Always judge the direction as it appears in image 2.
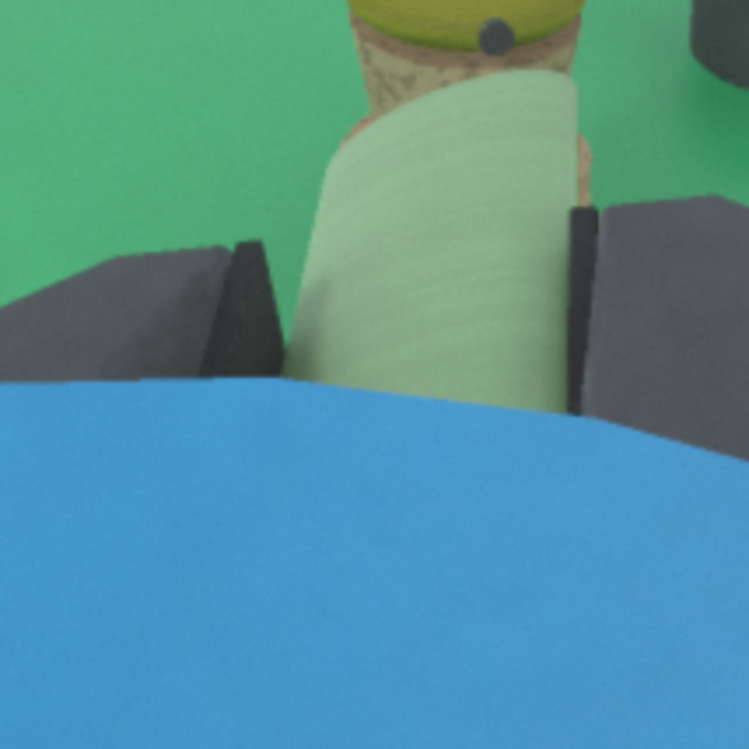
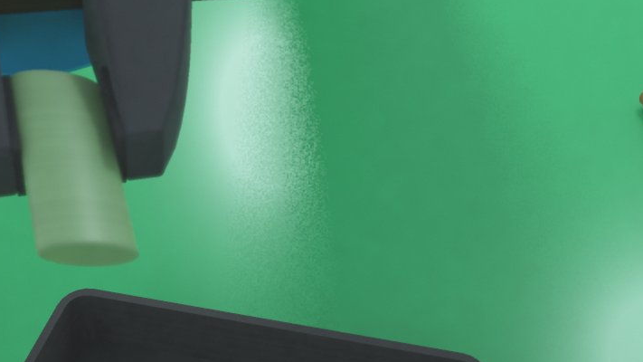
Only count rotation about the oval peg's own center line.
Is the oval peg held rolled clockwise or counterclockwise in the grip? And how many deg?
Clockwise, 17°
